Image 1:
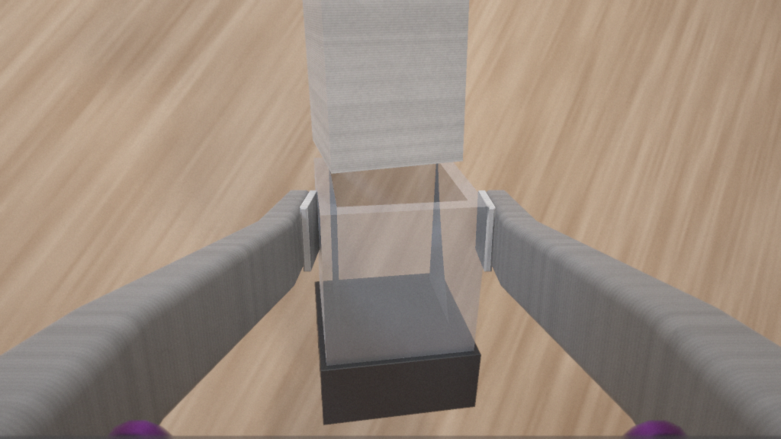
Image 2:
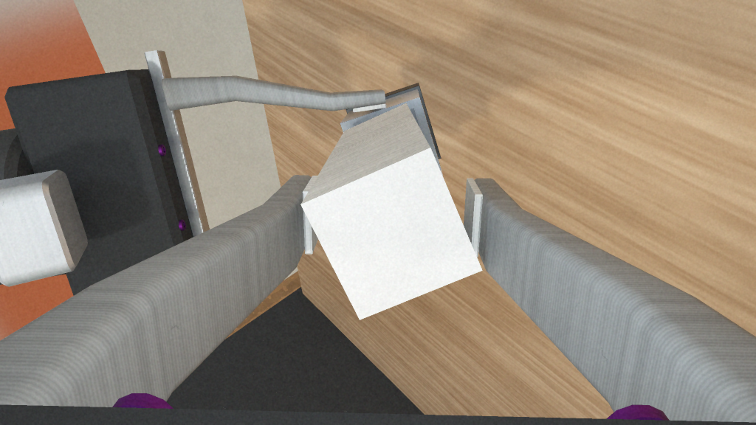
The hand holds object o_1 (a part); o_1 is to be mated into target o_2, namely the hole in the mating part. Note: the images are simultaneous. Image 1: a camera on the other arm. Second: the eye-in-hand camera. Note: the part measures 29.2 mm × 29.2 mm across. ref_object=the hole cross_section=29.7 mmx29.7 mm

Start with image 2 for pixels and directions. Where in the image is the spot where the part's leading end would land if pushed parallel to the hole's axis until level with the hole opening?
(389, 144)

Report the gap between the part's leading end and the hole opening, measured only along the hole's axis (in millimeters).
8.0 mm

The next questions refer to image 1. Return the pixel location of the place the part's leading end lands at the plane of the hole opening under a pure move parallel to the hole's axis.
(381, 180)

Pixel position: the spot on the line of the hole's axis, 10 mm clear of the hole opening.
(393, 140)

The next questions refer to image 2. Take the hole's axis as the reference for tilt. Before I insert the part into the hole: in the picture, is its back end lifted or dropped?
Lifted

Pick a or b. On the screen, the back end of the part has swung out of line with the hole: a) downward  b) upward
b

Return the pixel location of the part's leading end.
(388, 147)

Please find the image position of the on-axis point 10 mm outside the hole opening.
(391, 154)

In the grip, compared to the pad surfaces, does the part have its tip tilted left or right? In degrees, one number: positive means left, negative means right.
1

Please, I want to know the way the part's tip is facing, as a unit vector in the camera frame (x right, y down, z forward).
[0.00, -0.28, 0.96]

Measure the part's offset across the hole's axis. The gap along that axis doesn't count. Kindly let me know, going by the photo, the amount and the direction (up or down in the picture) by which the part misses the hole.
Up, 2.5 mm

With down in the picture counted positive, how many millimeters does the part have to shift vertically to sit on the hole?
2.5 mm

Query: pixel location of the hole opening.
(392, 149)

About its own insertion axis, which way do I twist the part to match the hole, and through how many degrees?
Clockwise, through 6 degrees.

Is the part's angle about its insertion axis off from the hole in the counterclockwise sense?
Yes.

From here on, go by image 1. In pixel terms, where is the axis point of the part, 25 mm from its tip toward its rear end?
(379, 39)

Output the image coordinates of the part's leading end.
(382, 149)

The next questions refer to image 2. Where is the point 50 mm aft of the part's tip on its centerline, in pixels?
(390, 171)

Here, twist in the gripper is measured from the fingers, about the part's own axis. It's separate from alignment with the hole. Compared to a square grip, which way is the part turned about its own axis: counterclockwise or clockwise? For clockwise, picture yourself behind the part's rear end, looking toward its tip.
Counterclockwise

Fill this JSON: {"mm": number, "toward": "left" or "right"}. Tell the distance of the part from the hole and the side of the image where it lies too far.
{"mm": 1.3, "toward": "left"}

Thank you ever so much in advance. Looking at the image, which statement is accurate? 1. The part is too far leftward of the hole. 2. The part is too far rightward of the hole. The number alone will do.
1

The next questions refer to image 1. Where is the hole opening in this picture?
(392, 179)

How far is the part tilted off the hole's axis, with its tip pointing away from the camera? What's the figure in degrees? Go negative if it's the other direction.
-3

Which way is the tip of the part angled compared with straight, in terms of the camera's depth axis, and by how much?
Toward the camera, 3°
